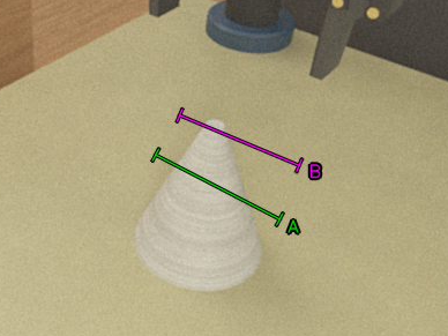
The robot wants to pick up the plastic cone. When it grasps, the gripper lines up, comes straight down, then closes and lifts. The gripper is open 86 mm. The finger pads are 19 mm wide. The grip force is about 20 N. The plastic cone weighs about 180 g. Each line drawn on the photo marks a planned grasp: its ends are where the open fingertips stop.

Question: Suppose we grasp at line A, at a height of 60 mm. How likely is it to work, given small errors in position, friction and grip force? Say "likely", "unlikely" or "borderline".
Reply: likely
